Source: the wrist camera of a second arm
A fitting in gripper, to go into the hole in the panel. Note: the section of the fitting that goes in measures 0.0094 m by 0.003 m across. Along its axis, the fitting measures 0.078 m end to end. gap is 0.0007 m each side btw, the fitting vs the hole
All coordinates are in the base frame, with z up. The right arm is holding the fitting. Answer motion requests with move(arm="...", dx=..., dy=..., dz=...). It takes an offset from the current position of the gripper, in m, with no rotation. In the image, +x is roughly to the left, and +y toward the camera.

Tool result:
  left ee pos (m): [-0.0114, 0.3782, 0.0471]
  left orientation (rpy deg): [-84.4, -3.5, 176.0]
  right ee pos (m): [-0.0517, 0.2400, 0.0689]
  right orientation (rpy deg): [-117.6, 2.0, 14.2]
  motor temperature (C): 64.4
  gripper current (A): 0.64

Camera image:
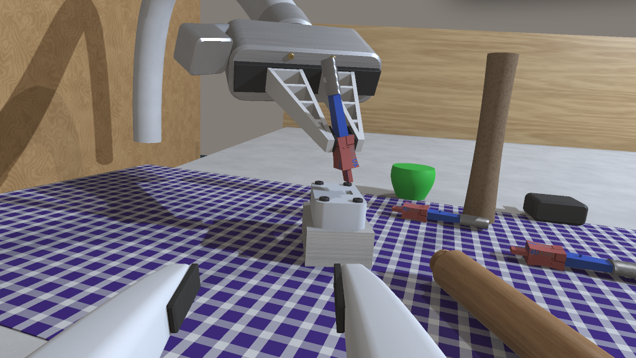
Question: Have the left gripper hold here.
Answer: move(arm="left", dx=0.0000, dy=0.0000, dz=0.0000)
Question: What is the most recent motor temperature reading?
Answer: 64.4 C
